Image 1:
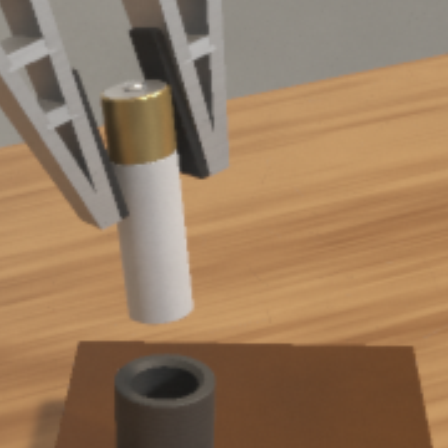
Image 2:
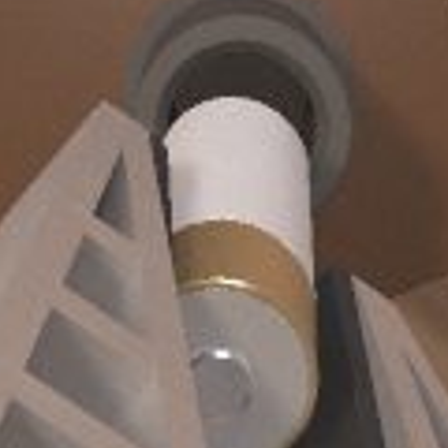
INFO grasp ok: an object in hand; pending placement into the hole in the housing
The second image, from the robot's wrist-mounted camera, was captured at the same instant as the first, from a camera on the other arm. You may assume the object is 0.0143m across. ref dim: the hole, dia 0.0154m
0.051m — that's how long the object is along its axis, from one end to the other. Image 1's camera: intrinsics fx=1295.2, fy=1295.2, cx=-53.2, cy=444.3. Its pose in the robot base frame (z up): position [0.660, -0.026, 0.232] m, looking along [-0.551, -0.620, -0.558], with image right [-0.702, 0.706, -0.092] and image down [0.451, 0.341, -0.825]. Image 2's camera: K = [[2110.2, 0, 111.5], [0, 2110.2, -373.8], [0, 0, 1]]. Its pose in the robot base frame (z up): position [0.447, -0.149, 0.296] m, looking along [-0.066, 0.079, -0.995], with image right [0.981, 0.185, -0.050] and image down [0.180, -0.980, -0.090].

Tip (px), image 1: [160, 311]
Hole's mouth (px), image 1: [164, 378]
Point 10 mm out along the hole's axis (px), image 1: [164, 340]
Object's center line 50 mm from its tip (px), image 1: [134, 88]
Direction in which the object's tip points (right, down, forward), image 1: [0.18, 0.86, 0.47]
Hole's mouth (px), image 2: [242, 128]
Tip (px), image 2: [232, 170]
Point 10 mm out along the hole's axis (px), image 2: [243, 143]
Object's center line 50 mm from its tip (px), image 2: [218, 379]
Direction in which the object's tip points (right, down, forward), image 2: [0.08, -0.04, 1.00]
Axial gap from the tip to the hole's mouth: 16.4 mm
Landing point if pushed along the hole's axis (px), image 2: [231, 143]
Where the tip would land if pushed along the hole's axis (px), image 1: [160, 374]
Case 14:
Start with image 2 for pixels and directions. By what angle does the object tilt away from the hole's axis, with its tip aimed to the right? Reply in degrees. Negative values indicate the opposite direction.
1.6
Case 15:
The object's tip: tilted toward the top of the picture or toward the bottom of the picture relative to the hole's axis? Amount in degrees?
Up, 7.5°
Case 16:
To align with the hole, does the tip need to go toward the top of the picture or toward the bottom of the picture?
Up
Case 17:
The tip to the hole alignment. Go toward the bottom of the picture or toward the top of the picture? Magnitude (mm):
Up, 1.5 mm
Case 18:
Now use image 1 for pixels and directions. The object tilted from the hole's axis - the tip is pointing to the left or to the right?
Right
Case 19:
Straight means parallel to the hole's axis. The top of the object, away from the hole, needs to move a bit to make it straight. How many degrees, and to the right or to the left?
6.0° to the right
